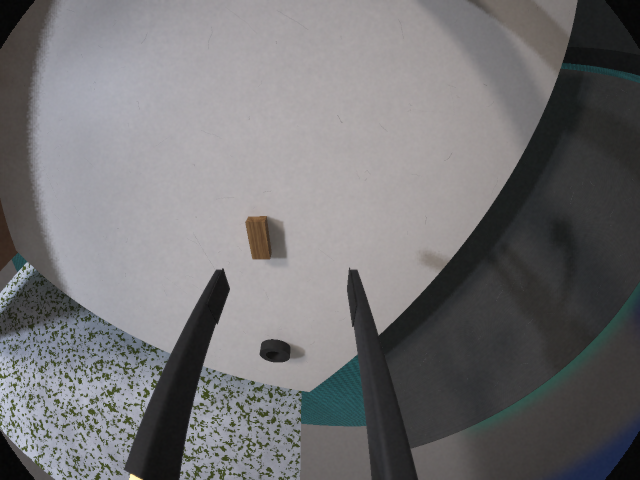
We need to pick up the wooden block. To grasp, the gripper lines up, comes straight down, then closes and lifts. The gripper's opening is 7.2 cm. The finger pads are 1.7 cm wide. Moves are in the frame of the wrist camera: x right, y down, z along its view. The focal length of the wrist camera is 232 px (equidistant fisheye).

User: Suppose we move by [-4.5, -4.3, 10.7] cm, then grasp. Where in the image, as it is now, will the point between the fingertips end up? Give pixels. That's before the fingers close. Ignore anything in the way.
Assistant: [258, 221]

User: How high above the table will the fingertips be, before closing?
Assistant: 0.7 cm

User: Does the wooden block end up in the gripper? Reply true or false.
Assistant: true

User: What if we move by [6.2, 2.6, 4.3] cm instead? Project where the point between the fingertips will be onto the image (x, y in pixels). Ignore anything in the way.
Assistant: [373, 302]

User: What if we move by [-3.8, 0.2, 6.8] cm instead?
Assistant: [254, 267]

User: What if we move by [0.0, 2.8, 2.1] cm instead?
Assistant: [290, 314]

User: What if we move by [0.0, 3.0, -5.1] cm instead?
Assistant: [269, 374]

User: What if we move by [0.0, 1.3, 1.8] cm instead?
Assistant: [289, 293]

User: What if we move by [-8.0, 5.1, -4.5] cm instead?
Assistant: [139, 373]

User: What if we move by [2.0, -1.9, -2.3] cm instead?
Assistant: [320, 247]

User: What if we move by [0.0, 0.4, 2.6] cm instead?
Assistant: [291, 279]
